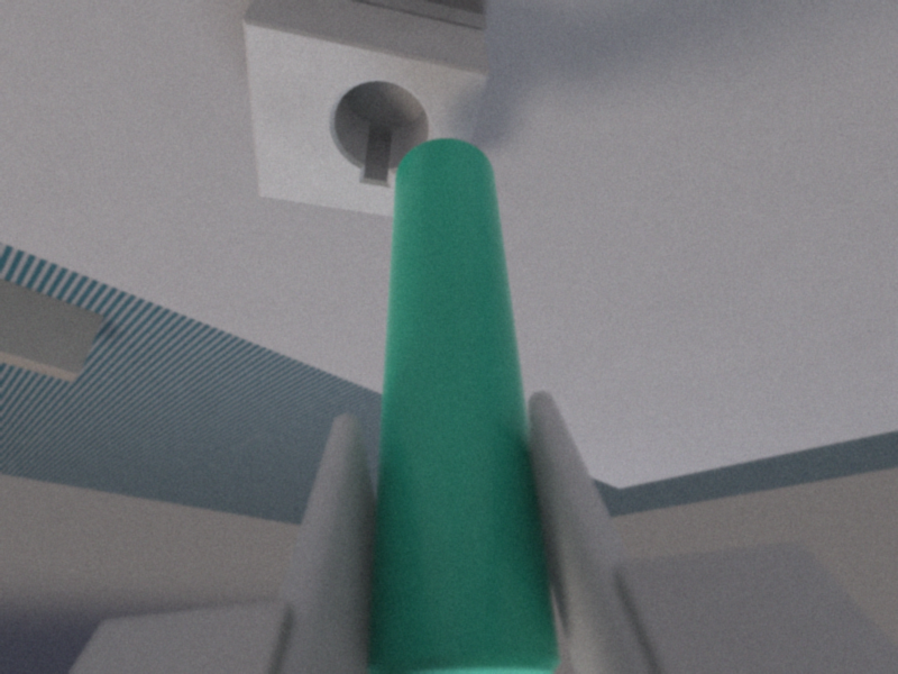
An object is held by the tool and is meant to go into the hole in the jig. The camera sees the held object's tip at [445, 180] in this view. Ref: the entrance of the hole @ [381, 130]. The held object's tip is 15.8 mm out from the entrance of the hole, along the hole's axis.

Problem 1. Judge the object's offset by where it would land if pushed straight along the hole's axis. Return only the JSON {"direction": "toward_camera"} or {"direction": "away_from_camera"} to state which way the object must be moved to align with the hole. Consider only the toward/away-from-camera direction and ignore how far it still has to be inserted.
{"direction": "toward_camera"}
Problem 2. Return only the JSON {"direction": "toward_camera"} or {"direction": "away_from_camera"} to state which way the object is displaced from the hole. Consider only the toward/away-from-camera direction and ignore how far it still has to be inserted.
{"direction": "away_from_camera"}
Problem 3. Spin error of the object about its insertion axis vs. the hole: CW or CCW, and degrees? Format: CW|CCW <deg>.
CCW 17
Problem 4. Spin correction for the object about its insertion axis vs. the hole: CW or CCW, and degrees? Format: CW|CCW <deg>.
CW 17
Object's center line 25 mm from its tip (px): [448, 263]
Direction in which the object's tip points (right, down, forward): [-0.03, -0.79, 0.61]
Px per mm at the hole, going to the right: 4.4
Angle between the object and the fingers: 30 degrees
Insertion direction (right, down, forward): [-0.03, -0.79, 0.61]
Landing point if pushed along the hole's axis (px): [443, 139]
